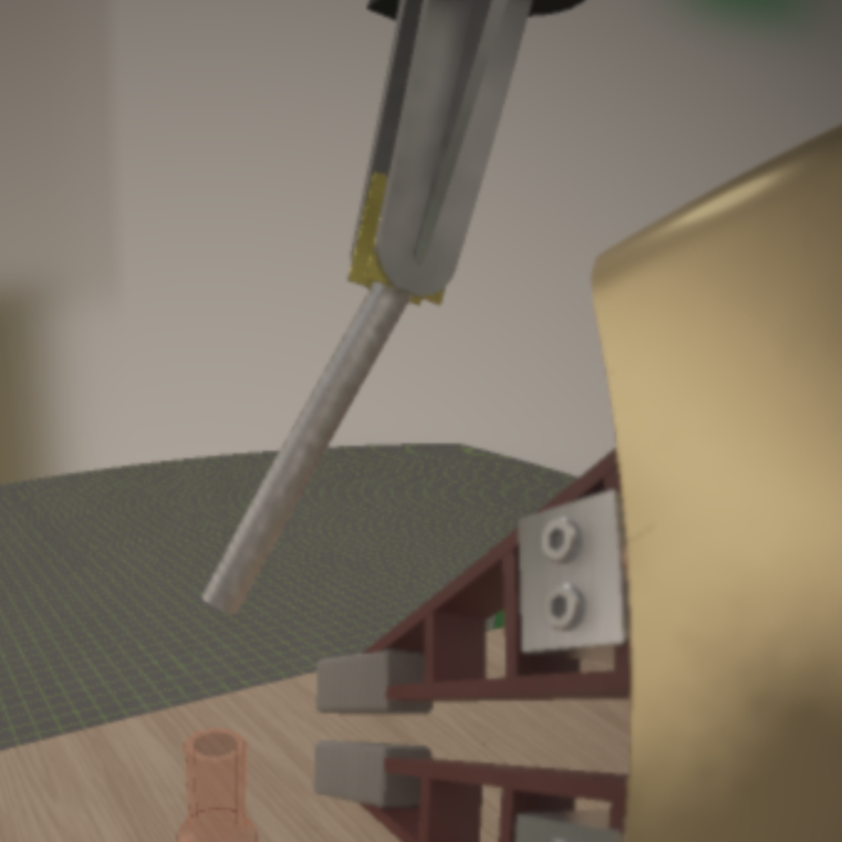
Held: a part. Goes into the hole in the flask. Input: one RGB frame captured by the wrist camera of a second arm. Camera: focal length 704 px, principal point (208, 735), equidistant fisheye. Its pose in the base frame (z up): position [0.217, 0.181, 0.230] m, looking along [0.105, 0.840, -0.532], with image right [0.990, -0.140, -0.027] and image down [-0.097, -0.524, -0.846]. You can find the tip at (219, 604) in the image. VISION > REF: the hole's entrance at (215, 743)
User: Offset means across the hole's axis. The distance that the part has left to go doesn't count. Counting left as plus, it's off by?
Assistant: -2.2 mm
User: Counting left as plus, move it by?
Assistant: 2.2 mm
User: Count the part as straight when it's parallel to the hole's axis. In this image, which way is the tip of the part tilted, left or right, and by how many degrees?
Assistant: Left, 28 degrees
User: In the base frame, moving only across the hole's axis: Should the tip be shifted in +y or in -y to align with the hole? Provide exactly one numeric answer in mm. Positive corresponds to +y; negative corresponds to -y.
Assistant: 1.5
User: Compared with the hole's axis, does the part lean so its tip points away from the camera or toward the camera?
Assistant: Toward
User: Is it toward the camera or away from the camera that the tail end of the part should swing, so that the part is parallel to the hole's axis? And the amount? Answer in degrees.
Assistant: 7 degrees toward
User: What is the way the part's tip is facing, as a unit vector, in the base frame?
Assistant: [-0.48, -0.03, -0.87]
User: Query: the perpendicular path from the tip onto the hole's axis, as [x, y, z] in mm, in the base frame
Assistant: [-2.0, 1.5, 0.0]
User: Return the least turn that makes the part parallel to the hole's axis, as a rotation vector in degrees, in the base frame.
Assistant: [2, -29, 0]
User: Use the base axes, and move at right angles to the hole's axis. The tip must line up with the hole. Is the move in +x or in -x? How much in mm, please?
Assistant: 2.0 mm -x
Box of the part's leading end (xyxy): [202, 595, 236, 614]
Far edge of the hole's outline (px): (215, 732)
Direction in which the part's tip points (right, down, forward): [-0.45, 0.80, 0.39]
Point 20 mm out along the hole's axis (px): (213, 686)
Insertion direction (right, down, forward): [0.03, 0.85, 0.53]
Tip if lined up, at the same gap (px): (211, 603)
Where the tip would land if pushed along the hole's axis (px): (222, 745)
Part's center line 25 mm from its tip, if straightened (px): (217, 516)
